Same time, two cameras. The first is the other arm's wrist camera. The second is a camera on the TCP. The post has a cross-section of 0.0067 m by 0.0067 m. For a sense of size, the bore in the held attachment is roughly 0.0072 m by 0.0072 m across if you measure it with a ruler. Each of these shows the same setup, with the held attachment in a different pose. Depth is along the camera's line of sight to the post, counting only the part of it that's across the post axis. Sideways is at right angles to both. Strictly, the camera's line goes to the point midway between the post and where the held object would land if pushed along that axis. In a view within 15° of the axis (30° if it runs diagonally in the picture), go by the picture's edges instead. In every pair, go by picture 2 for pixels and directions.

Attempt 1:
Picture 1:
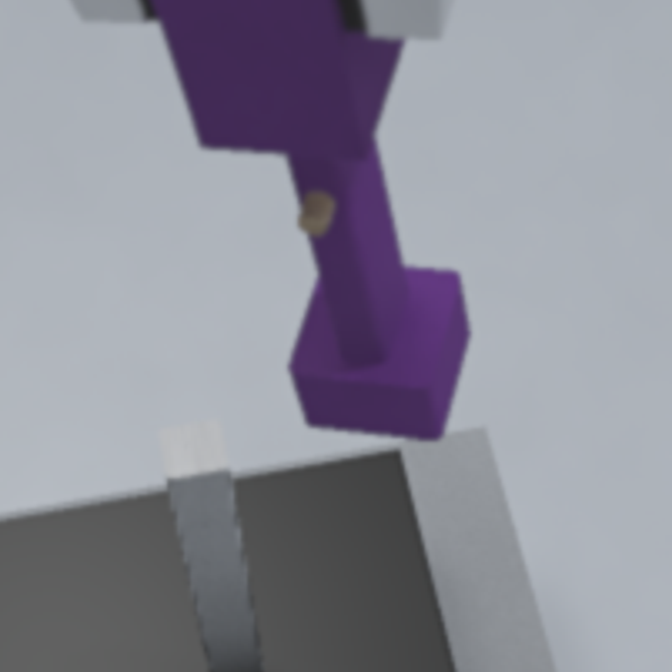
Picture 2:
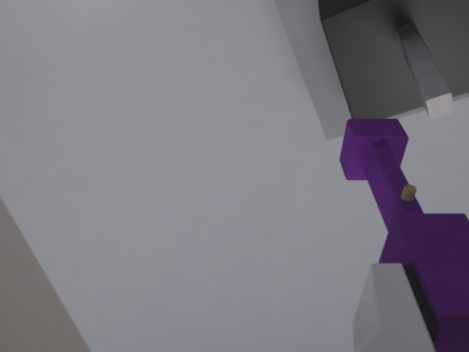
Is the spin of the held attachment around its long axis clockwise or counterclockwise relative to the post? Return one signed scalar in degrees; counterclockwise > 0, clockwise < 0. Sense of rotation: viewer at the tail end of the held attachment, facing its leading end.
-25
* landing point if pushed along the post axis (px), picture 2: (365, 127)

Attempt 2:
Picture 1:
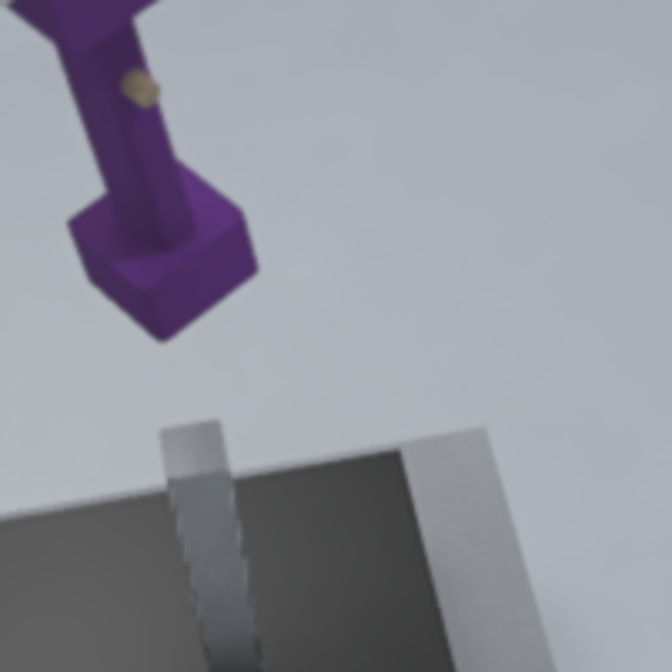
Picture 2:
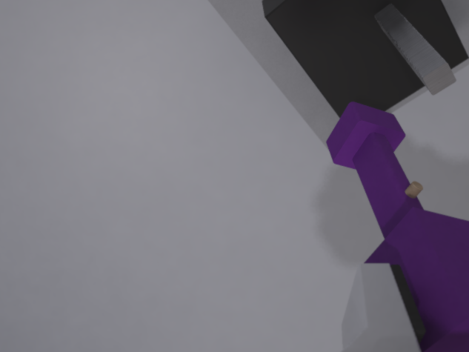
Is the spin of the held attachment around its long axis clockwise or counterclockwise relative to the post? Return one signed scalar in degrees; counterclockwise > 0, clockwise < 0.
31
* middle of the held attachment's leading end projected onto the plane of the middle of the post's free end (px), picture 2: (358, 126)
